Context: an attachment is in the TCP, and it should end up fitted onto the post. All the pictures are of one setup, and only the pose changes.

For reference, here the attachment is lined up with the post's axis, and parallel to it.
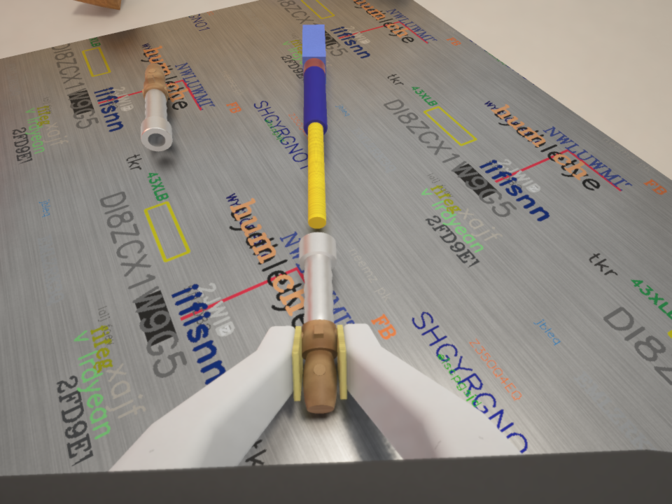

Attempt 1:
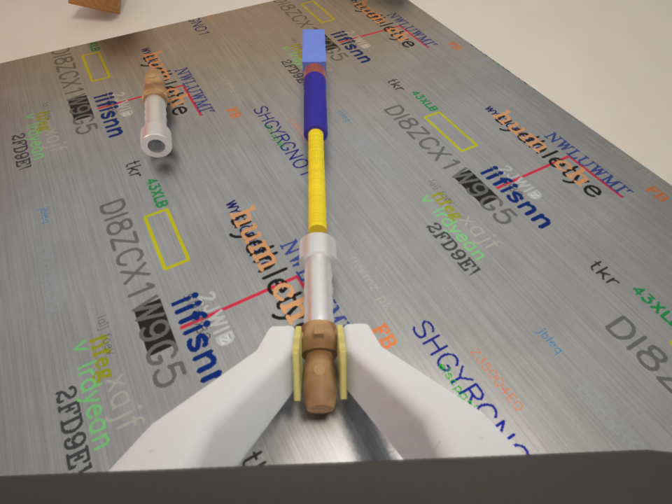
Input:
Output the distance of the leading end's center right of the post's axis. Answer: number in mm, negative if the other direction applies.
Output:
-0.1
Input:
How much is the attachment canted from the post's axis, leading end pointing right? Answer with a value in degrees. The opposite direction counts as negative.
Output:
0
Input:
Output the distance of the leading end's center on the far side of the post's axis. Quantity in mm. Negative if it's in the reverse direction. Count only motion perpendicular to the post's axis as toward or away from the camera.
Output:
-1.3

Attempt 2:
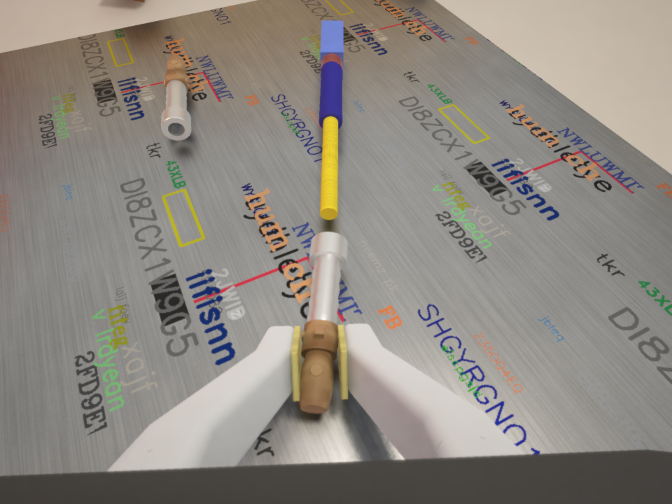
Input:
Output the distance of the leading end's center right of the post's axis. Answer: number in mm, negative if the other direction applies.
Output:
0.5
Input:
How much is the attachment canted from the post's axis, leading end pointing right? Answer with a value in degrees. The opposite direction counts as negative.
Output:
3
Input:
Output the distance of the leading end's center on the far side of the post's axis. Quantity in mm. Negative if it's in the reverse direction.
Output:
-1.7

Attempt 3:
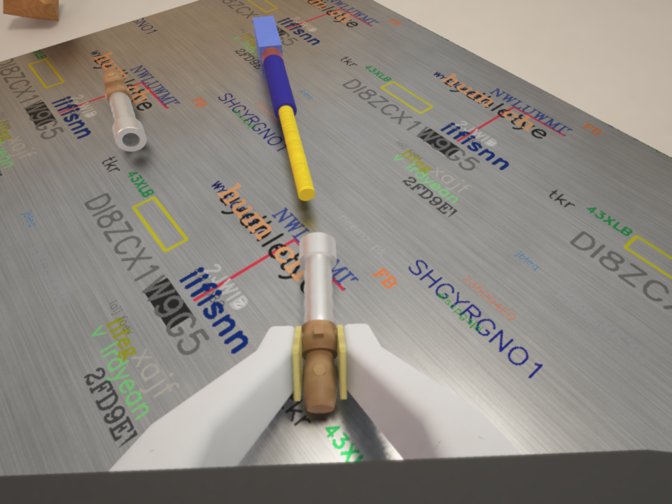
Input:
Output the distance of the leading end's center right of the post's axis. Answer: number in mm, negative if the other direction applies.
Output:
-0.6
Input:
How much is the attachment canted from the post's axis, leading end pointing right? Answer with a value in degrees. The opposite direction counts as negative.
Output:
10
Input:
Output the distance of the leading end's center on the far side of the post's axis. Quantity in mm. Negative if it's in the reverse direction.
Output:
-1.4

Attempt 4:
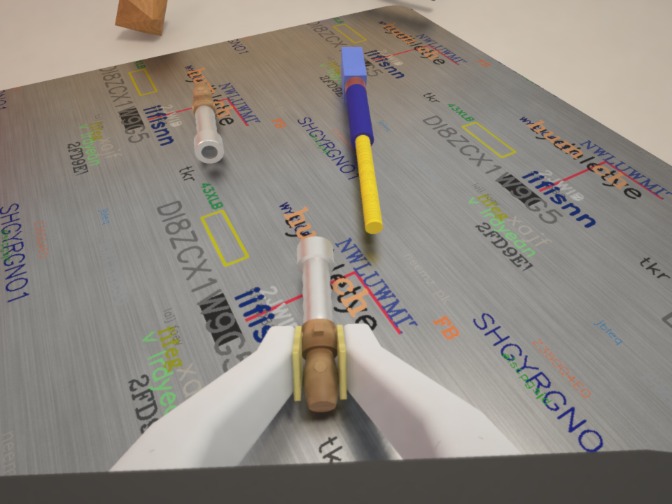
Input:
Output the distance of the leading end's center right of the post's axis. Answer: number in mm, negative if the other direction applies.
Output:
-24.6
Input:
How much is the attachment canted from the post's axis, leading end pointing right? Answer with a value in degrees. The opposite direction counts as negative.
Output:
-2
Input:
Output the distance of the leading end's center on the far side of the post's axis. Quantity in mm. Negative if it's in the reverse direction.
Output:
-2.5

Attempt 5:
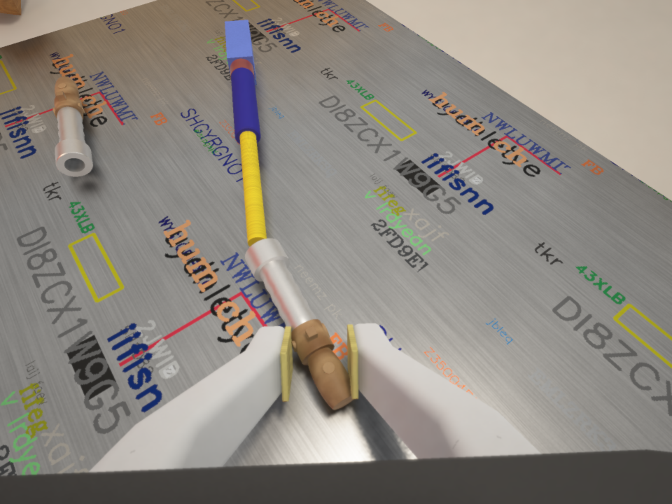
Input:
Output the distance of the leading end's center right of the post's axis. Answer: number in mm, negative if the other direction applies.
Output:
1.6
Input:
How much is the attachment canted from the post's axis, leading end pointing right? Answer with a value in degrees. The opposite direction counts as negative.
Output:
-19
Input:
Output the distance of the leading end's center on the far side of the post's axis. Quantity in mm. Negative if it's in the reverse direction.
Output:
-0.2

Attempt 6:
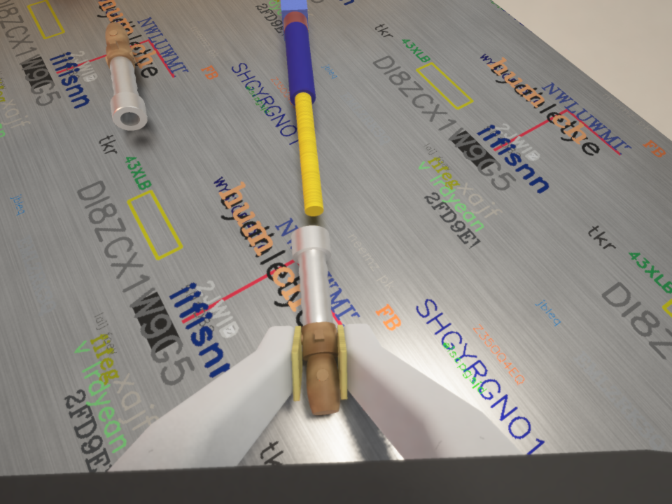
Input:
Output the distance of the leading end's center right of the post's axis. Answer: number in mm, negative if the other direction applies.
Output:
-2.5
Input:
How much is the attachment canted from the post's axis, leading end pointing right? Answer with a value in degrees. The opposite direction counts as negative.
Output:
0
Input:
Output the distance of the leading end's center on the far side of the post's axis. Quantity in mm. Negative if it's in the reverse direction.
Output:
0.3

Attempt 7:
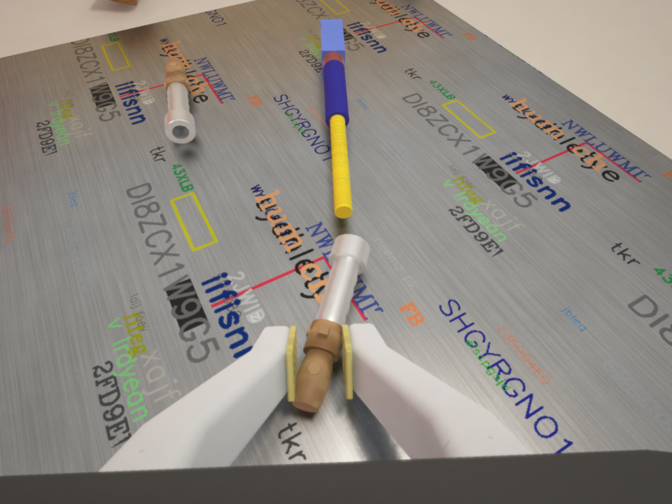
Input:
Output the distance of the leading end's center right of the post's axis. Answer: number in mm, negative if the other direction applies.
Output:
2.5
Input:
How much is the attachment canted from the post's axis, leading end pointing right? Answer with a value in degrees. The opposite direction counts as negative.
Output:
16
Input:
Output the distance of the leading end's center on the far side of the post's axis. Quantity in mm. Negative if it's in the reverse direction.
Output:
0.8
